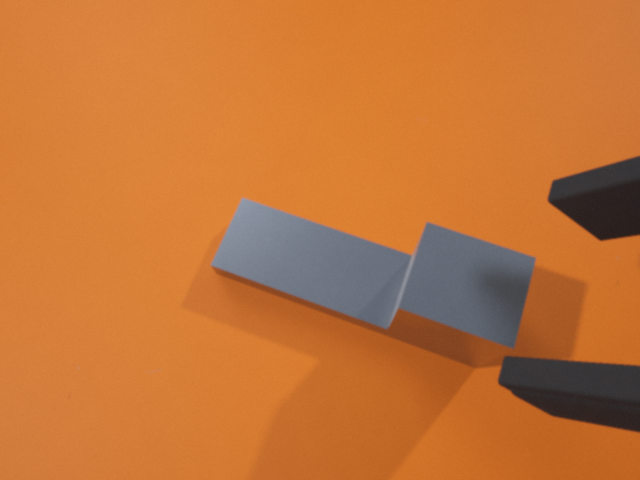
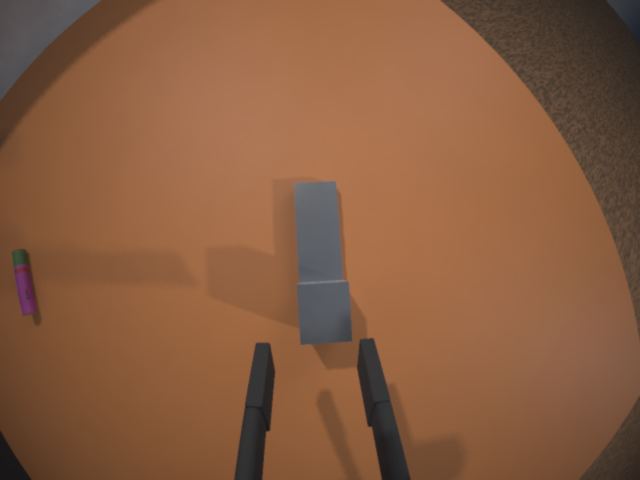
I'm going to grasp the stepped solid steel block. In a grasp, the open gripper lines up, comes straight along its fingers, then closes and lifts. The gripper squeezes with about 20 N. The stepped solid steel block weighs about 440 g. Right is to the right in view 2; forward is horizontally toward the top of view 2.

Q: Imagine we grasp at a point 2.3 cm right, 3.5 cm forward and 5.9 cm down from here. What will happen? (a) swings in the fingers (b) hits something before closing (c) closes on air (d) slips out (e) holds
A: b
